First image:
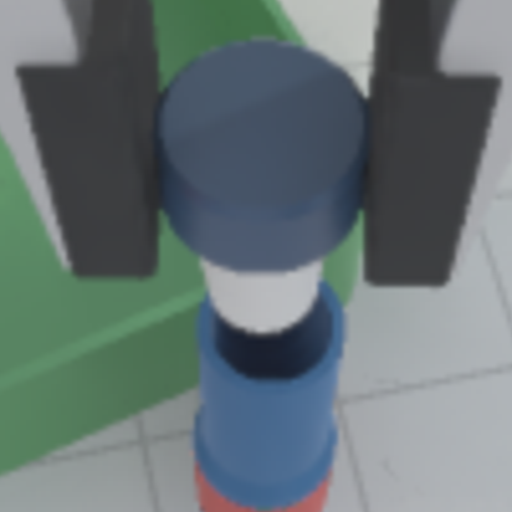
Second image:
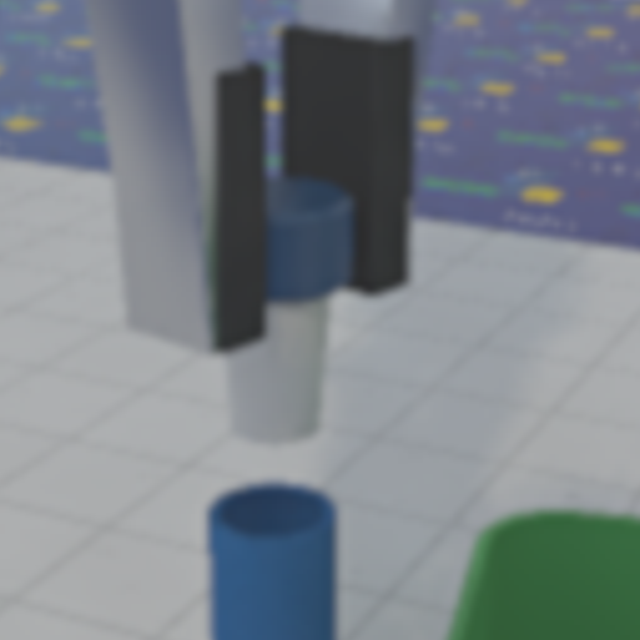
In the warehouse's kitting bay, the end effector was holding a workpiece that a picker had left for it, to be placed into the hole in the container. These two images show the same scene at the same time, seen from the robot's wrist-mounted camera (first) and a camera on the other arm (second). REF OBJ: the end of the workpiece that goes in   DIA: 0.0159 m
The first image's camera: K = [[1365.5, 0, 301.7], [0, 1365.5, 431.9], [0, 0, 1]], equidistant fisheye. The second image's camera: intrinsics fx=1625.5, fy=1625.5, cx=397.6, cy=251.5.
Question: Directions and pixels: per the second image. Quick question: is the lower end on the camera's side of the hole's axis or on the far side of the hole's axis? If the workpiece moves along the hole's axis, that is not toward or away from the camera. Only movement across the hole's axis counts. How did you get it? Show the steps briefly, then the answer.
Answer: The second image: lower end at x=275, y=426, hole at x=272, y=511
The first image: lower end at x=262, y=282, hole at x=271, y=325
Let g be the gap along the axis, d the offset away from the second image's camera, and s the offset to the right in the second image
s ≈ 0.6 mm
In the second image it looks 12.6 mm out along the axis: 0.89 g + 0.46 d = 12.6
In the first image it looks 5.3 mm out along the axis: 0.43 g - 0.64 d + 0.64 s = 5.3
Solving: g = 13.5 mm, d = 1.4 mm
Answer: far side
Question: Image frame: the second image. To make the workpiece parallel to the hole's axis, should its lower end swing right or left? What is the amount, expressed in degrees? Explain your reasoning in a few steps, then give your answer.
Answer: Lower end at x=275, y=426
30 mm back along its center line: x=275, y=235
If it were straight, that would be at x=272, y=237
The difference has a component of 2.4 px right
At about 6.92 px/mm, that's 2.4 / 6.92 = 0.3 mm
Its tail end leans asin(0.3 / 30) = 1° that way, so its lower end points left
Answer: 1 deg right
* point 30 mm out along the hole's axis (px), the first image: x=278, y=213
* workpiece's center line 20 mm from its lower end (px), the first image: x=262, y=201
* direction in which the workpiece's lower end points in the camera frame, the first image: [-0.02, 0.35, 0.94]
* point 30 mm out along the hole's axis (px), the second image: x=269, y=327
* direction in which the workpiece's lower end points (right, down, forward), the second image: [-0.02, 0.95, 0.30]
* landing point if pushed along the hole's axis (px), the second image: x=276, y=507
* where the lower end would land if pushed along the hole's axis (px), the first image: x=260, y=328
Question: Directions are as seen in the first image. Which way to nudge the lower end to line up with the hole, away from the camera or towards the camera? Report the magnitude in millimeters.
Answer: 0.5 mm away
